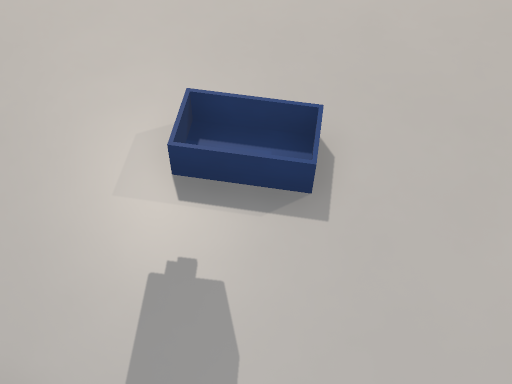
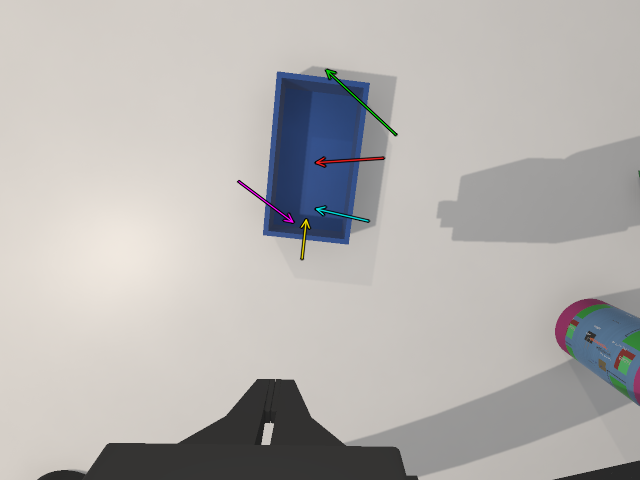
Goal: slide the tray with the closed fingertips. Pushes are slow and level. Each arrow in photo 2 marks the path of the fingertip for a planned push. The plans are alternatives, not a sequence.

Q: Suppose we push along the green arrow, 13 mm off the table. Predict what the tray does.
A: It slides, and turns counterclockwise by about 30° (seen from above).

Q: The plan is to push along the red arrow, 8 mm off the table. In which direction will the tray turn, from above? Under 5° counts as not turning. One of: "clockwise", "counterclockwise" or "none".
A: none

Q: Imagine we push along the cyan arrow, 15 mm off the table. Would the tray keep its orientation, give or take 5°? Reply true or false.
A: false
